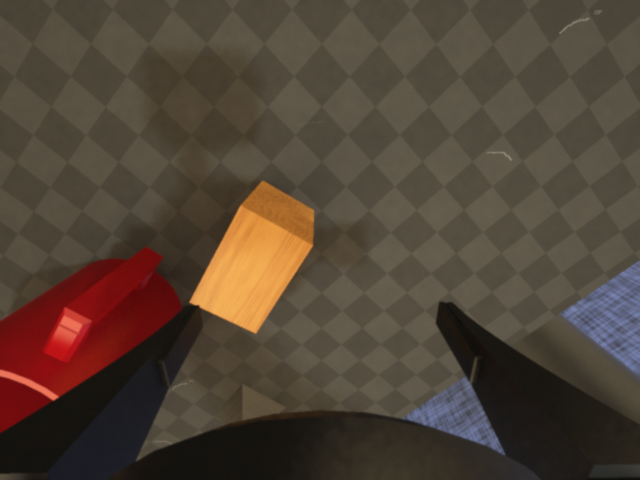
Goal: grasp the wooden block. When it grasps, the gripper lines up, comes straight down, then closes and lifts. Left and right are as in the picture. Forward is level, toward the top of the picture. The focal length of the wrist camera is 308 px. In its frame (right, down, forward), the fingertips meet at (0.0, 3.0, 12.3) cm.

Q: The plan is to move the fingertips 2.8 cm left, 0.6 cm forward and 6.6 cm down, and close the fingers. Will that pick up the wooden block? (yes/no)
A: yes
